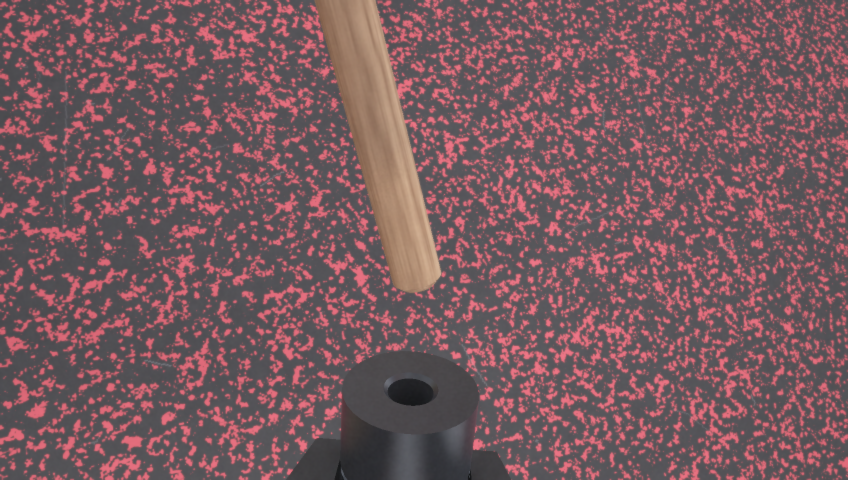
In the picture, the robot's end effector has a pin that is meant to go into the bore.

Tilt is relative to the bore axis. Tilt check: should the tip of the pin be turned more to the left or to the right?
left
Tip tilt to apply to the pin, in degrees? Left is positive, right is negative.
+17°
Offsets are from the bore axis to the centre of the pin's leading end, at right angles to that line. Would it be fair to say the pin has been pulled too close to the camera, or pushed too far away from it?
pulled
